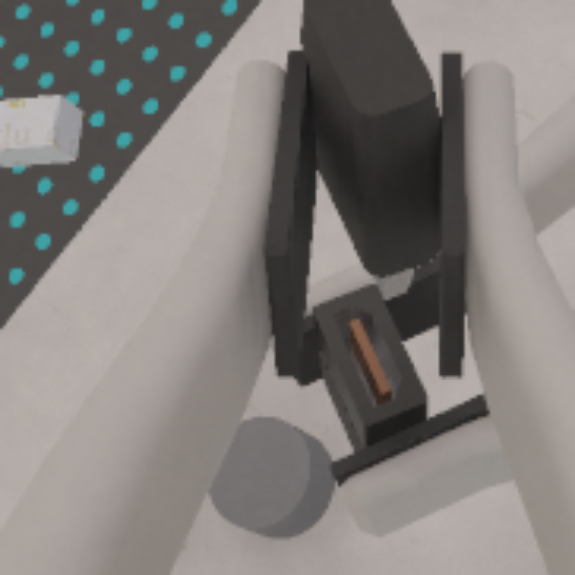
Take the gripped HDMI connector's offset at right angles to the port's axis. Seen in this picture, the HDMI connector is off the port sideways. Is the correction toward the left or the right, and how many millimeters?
Toward the left, 2 mm

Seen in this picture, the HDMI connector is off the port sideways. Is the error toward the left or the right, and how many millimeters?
Toward the right, 2 mm

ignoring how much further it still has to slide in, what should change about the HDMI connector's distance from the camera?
make it closer
